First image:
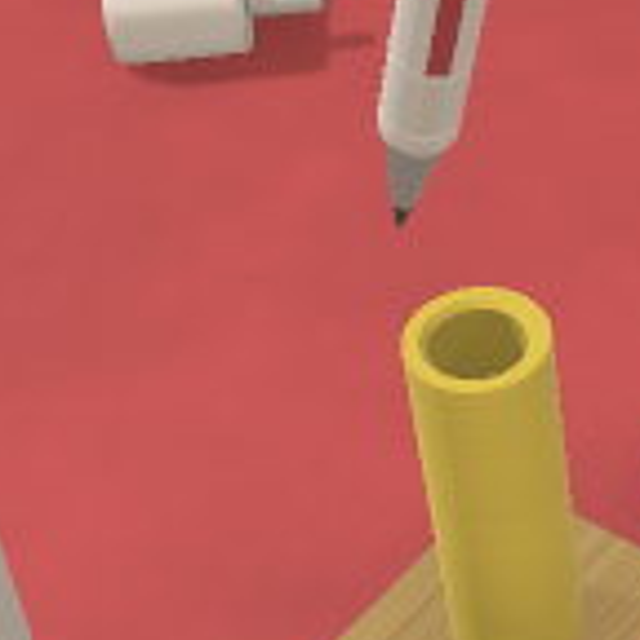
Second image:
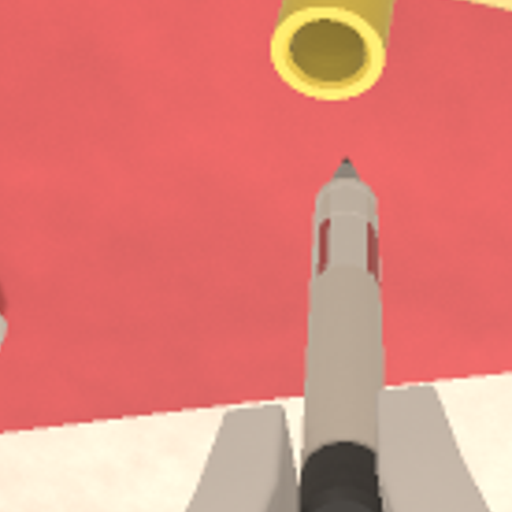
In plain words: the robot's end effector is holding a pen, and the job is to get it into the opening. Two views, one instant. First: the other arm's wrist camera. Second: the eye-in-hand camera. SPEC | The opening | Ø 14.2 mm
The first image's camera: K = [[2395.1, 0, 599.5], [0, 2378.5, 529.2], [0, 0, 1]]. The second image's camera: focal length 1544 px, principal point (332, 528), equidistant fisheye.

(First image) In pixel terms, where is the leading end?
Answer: (399, 223)
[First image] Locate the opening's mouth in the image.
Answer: (476, 338)
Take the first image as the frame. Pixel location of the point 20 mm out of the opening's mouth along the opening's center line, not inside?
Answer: (460, 231)
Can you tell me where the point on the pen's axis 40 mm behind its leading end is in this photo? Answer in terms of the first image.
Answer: (435, 29)
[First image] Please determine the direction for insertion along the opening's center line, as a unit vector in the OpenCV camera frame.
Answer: [0.06, 0.66, 0.75]
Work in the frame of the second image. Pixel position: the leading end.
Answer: (346, 160)
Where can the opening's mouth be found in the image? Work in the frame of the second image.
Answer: (327, 54)
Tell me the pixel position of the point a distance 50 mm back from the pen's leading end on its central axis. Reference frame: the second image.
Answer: (345, 277)
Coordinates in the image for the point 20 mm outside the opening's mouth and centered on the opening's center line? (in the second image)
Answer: (313, 118)
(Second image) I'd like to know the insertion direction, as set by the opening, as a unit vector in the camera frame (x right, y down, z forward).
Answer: [0.12, -0.78, 0.61]
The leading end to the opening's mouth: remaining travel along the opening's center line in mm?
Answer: 24.7 mm
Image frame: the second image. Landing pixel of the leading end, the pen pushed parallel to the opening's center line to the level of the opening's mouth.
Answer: (361, 79)
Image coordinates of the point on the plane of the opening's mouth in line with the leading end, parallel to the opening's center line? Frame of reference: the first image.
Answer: (422, 357)
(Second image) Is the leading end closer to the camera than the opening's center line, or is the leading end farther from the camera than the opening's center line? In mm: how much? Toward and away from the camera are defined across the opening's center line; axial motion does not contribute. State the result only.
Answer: farther, 4.1 mm
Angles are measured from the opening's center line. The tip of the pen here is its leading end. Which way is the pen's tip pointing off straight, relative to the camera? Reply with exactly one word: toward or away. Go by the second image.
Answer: away
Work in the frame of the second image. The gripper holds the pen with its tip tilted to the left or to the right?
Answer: The tip is tilted to the left.
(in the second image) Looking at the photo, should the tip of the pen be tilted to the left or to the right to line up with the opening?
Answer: To the right.
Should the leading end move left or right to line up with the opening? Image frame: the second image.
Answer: left
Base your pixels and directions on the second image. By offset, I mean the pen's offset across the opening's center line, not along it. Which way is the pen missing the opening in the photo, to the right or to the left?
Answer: It's missing it to the right.
